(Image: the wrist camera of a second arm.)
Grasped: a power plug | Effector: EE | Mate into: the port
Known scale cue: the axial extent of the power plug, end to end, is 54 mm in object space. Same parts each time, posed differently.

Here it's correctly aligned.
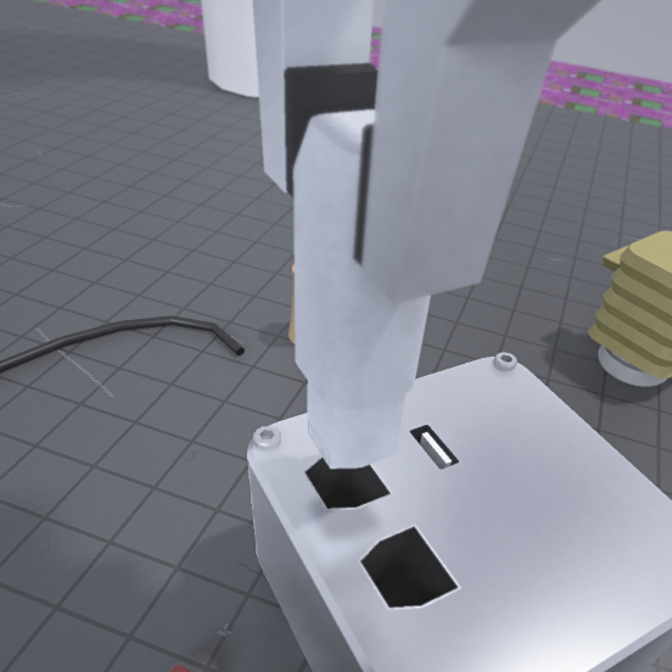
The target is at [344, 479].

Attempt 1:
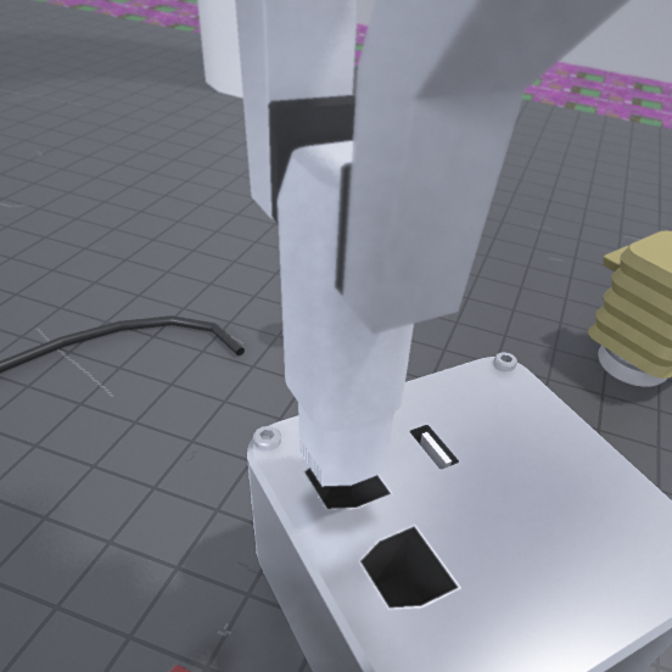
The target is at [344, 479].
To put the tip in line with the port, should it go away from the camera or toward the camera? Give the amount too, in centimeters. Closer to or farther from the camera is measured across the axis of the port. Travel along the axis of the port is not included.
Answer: away, 0.11 cm
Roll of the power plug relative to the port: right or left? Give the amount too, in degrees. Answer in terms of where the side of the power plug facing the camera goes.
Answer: 0°
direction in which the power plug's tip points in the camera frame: [-0.07, 0.70, 0.71]

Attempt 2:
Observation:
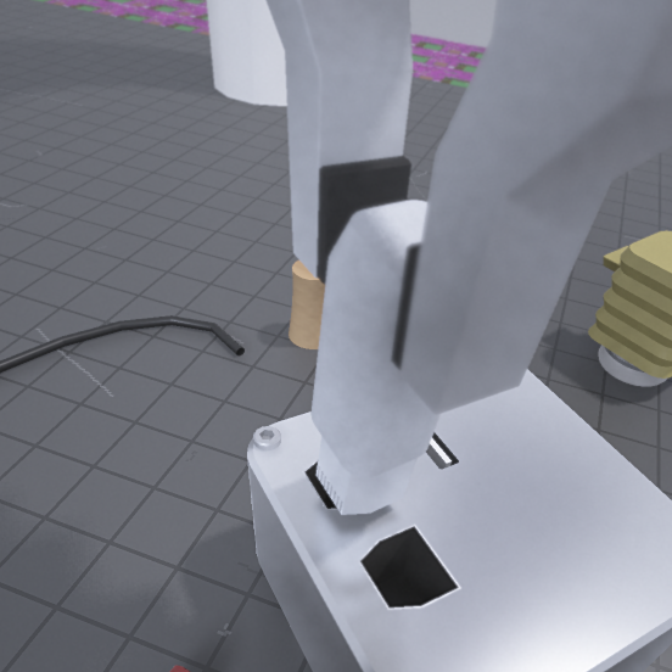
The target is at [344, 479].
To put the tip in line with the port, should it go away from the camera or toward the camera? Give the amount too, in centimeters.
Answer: away, 0.39 cm
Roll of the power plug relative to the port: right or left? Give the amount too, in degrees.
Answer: right, 3°
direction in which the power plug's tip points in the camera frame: [-0.15, 0.59, 0.79]

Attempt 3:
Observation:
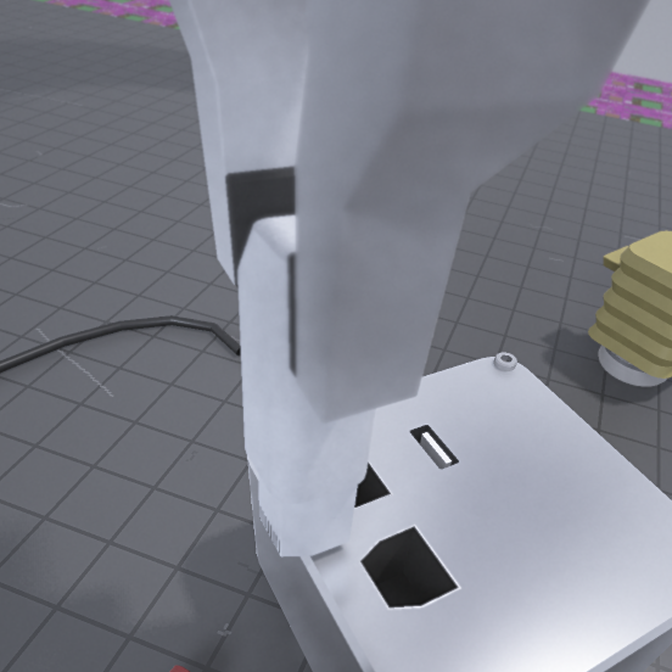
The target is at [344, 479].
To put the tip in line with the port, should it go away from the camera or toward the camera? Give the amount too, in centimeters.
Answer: away, 1.32 cm
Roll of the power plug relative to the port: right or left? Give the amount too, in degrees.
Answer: 0°
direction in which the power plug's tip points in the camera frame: [-0.12, 0.74, 0.67]

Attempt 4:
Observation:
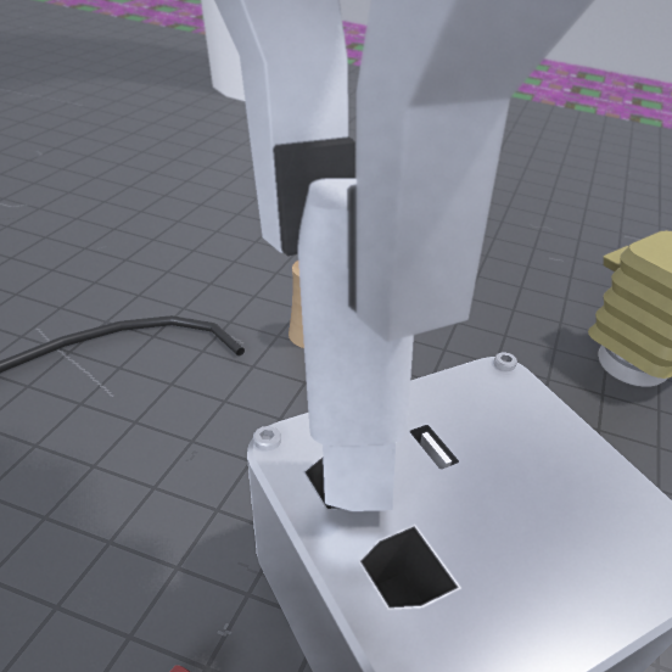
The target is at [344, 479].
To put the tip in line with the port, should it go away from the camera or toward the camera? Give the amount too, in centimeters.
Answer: away, 0.38 cm
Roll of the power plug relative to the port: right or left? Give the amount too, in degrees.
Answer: left, 27°
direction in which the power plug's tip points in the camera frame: [-0.02, 0.78, 0.63]

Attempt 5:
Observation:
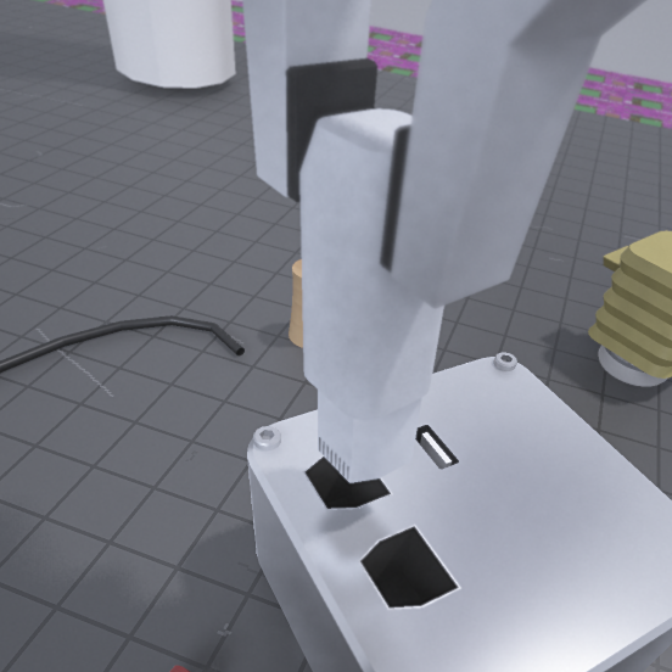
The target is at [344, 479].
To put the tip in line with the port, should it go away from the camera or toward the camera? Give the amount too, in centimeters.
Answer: away, 0.37 cm
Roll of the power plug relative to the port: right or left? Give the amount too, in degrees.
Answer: right, 9°
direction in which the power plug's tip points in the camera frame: [-0.07, 0.71, 0.70]

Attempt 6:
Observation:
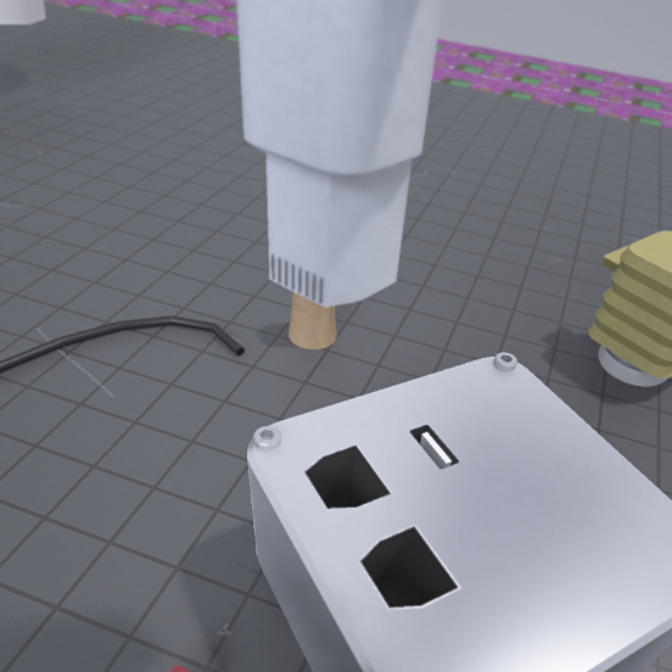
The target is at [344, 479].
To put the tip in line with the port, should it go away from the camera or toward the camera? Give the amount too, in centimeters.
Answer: away, 0.48 cm
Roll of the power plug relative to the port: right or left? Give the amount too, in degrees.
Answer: right, 22°
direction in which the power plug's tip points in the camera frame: [-0.09, 0.73, 0.68]
